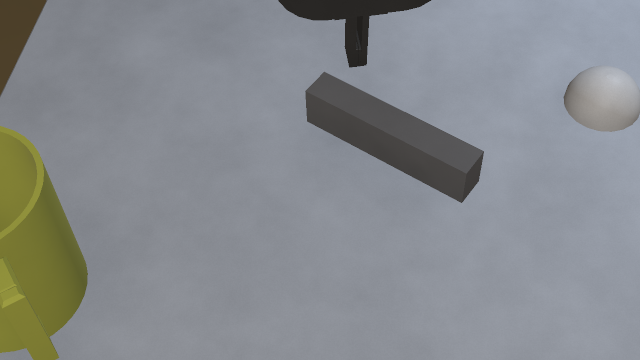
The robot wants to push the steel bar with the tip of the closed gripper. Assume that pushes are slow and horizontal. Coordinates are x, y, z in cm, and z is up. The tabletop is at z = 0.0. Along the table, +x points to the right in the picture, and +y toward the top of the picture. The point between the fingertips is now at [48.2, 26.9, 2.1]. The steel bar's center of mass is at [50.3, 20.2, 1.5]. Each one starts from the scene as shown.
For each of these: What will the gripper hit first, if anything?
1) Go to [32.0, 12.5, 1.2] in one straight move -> The steel bar
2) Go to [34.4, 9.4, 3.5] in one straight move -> The steel bar
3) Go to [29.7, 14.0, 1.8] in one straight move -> The steel bar
